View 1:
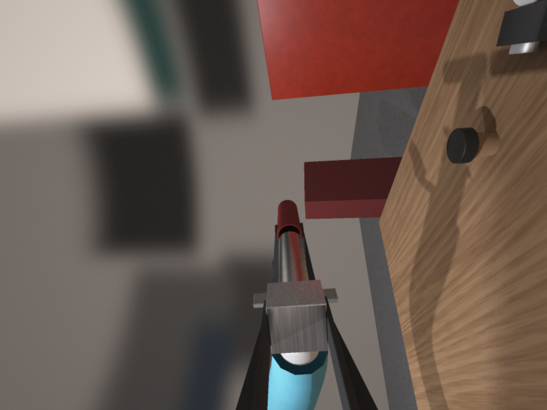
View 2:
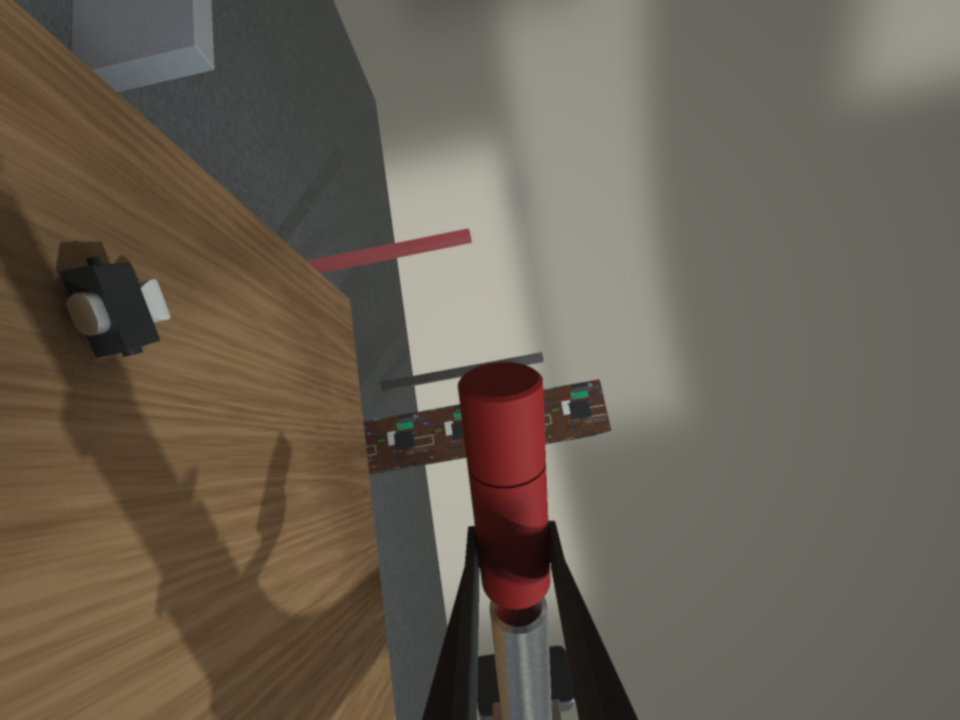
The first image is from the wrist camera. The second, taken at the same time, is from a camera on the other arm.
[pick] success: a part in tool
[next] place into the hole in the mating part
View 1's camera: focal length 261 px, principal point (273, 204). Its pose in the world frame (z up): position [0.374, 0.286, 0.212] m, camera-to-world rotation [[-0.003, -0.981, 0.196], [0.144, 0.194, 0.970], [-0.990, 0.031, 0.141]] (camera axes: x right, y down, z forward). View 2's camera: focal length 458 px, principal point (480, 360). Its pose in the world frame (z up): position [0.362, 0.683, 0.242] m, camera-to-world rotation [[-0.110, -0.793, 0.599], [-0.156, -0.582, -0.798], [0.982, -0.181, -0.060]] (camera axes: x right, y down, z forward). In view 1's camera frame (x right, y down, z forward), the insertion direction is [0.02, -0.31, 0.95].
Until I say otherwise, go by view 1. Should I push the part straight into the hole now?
Yes. It's lined up and straight, so slide it straight in.
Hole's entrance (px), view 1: (289, 235)
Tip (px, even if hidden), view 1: (290, 241)
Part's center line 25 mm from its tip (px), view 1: (291, 255)
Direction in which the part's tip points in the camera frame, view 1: [0.02, -0.31, 0.95]
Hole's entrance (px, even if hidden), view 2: (515, 579)
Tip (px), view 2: (517, 603)
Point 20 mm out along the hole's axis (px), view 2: (519, 620)
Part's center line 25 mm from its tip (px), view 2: (521, 652)
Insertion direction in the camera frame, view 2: [-0.09, -0.91, -0.40]
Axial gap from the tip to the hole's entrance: 12 mm
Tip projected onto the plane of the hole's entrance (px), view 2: (515, 578)
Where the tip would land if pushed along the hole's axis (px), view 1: (289, 235)
